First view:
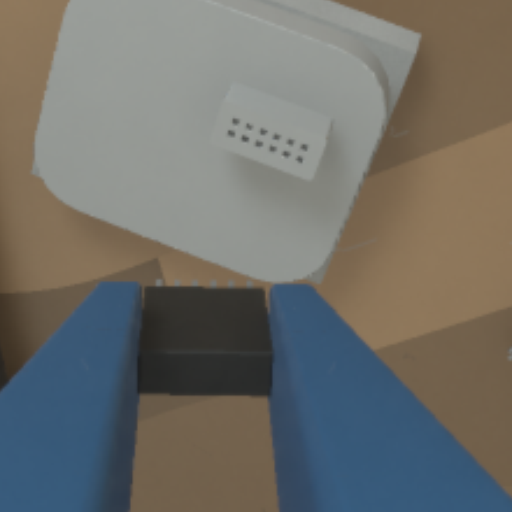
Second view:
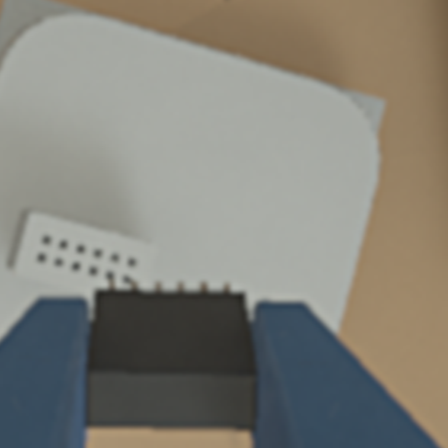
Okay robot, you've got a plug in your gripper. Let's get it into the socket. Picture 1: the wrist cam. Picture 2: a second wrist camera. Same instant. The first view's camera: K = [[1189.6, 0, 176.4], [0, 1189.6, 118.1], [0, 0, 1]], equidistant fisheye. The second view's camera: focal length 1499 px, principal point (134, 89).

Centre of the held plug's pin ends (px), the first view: (204, 291)
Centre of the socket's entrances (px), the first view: (267, 141)
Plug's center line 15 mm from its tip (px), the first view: (204, 333)
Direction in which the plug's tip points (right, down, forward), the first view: [0.02, -0.23, 0.97]
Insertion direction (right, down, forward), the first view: [0.26, -0.44, 0.86]
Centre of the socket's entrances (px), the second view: (87, 259)
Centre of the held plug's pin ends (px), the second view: (169, 295)
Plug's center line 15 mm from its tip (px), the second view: (170, 349)
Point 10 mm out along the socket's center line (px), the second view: (101, 267)
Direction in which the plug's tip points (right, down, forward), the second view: [0.02, -0.23, 0.97]
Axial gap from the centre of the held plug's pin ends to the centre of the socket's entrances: 45.0 mm
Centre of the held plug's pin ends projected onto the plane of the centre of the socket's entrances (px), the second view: (87, 254)
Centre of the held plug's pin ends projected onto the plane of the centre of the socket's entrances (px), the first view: (266, 145)
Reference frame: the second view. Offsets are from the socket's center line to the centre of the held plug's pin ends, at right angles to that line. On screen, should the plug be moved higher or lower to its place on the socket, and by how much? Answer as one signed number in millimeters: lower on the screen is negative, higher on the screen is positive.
-0.8 mm
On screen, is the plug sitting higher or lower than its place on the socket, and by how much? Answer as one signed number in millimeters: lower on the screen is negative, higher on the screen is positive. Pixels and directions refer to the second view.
+0.8 mm
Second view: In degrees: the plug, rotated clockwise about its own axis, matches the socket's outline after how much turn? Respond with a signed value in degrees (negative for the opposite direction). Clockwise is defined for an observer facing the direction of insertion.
16.5
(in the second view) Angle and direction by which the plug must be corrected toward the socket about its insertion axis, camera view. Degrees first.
16.5° clockwise
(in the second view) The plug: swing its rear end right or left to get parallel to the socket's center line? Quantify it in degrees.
13.9 degrees right
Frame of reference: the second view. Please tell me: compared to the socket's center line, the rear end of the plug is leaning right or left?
Left
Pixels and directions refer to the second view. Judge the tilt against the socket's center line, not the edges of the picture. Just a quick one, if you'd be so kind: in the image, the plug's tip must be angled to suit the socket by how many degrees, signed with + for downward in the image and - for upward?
+13.7°
